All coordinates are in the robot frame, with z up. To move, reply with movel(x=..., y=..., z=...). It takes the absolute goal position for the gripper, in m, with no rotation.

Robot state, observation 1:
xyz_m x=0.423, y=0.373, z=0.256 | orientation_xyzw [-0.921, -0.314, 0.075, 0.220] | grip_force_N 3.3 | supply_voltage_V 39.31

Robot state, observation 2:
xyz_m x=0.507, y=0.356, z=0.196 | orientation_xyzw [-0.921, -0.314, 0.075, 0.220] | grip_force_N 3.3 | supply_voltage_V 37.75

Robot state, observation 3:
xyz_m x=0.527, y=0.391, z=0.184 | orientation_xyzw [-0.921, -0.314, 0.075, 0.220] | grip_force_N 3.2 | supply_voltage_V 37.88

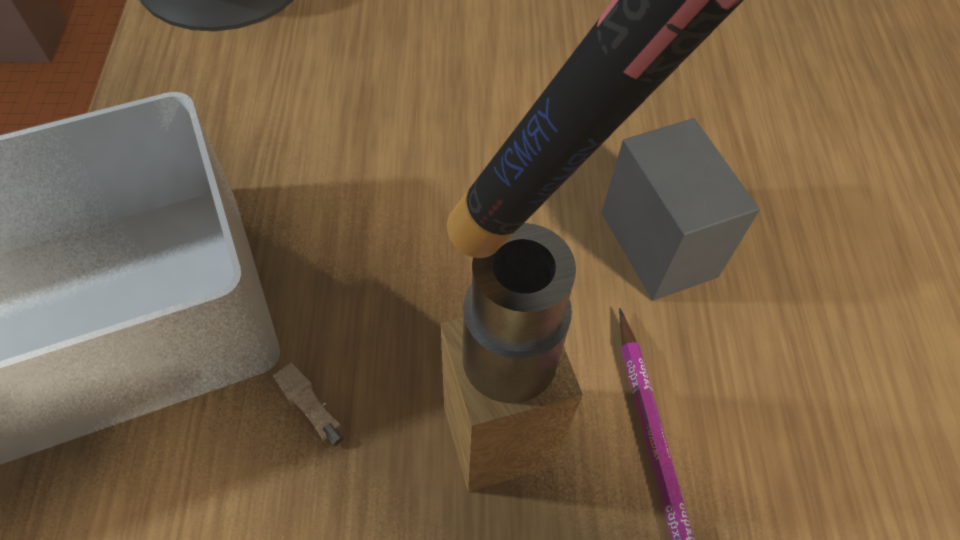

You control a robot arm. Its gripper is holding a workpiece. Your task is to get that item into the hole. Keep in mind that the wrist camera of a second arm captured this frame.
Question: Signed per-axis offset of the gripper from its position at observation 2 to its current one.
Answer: x=0.020, y=0.035, z=-0.012

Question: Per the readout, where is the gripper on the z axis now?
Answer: 0.184 m
